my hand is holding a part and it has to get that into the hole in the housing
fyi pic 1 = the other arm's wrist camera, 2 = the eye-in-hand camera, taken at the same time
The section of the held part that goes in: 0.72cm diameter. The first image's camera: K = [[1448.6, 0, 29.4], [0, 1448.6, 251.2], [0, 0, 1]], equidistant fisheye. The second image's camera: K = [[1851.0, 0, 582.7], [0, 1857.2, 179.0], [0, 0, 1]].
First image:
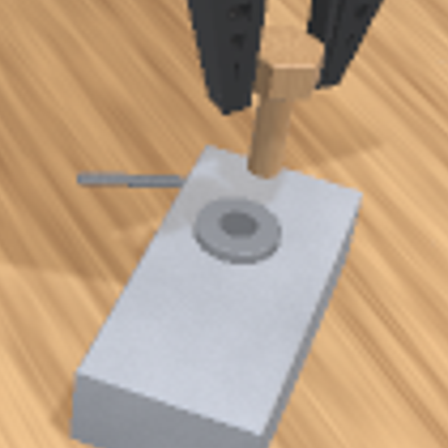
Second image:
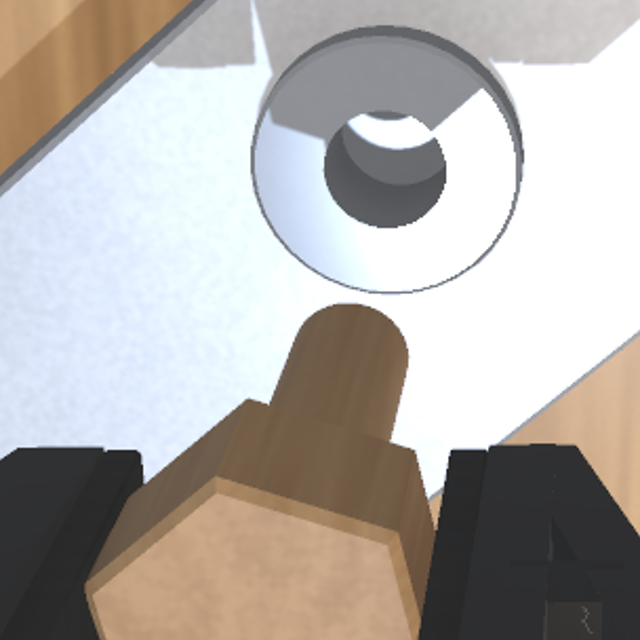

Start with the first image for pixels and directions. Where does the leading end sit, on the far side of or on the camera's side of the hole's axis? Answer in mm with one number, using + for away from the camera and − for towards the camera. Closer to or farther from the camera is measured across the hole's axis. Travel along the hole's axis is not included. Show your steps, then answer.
The first image: leading end at (263, 167), hole at (238, 224)
The second image: leading end at (350, 356), hole at (385, 170)
Let g be the gap along the axis, d the offset away from the first image's camera, and s the offset to the right in the first image
s ≈ 3.2 mm
In the first image it looks 12.8 mm out along the axis: 0.76 g + 0.65 d = 12.8
In the second image it looks 11.5 mm out along the axis: 0.34 g - 0.9 d + 0.29 s = 11.5
Solving: g = 20.3 mm, d = -4.1 mm
Answer: -4.1
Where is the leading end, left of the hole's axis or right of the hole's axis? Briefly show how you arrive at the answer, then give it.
Leading end at (263, 167), hole at (238, 224)
Gap along the axis ≈ 20.4 mm
Pushed straight in, it lands at (250, 239)
Its miss has a component of 14.3 px right
Scale that way ≈ 4.48 px/mm
Offset = 14.3 / 4.48 = 3.2 mm
Answer: right
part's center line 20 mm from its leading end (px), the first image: (277, 91)
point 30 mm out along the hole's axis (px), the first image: (257, 117)
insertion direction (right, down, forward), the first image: [-0.04, 0.74, 0.68]
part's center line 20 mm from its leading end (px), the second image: (300, 518)
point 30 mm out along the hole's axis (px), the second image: (325, 342)
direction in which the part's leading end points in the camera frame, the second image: [0.01, -0.32, 0.95]
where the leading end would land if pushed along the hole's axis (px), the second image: (387, 239)
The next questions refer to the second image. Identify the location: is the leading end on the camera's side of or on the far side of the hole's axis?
far side
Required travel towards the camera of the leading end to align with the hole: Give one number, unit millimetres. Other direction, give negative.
5.0
